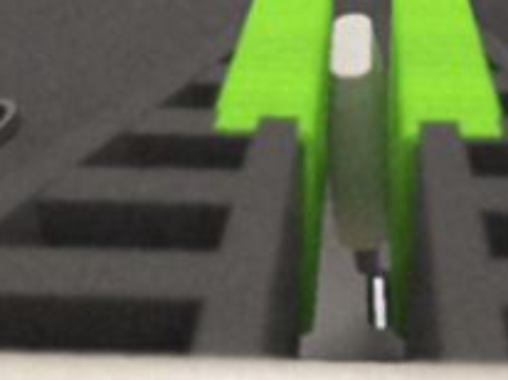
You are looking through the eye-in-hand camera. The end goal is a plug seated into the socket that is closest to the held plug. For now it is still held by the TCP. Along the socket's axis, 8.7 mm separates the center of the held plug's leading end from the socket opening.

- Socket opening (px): x=379, y=296
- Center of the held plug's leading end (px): x=367, y=243
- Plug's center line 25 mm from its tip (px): x=351, y=48
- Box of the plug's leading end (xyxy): [355, 213, 379, 276]
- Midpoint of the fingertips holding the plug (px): x=360, y=64
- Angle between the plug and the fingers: 84 degrees
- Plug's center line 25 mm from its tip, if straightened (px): x=371, y=35
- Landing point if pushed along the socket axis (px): x=366, y=302

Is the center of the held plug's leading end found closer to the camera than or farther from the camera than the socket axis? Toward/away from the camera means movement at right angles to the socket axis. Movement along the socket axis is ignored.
Closer

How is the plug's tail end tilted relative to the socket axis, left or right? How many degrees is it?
Left, 4 degrees

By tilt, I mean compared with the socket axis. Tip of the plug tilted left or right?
Right

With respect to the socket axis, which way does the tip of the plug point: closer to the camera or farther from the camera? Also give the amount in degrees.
Farther, 5 degrees

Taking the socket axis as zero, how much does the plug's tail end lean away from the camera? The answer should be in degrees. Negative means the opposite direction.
-5
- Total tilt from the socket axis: 6 degrees
